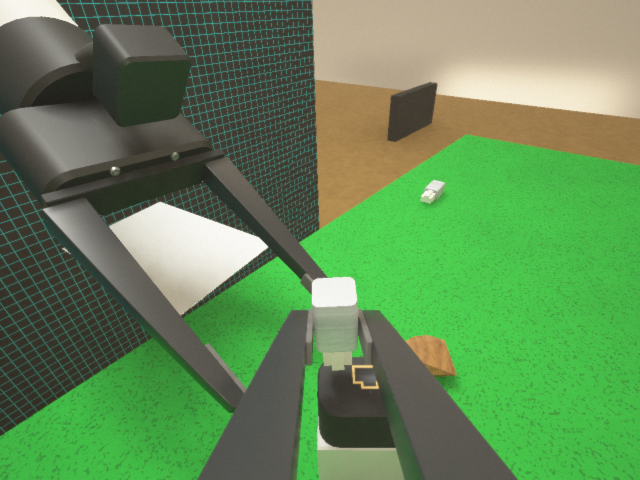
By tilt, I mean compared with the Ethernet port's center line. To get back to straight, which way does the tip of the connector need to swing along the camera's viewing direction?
Toward the camera

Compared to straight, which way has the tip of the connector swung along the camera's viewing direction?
Away from the camera

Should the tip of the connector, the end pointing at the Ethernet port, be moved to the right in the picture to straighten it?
No

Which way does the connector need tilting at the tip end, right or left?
Left

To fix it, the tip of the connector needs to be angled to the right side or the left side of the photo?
It needs to be angled to the left side.

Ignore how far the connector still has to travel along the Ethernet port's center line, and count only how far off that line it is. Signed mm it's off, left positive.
13 mm

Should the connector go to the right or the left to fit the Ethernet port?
It should go to the right.

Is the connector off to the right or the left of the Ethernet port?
It's off to the left.
